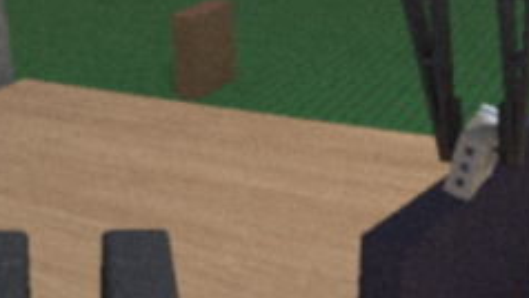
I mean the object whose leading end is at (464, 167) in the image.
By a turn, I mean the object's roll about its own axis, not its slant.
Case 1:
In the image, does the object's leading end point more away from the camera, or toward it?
Toward

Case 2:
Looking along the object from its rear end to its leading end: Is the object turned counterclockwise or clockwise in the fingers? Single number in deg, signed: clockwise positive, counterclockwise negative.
-19

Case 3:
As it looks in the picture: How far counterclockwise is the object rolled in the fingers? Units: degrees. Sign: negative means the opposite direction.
-19

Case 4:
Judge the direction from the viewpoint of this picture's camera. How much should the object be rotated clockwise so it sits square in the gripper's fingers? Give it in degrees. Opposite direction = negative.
-19

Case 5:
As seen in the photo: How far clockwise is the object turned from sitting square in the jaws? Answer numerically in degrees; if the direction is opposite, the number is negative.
19
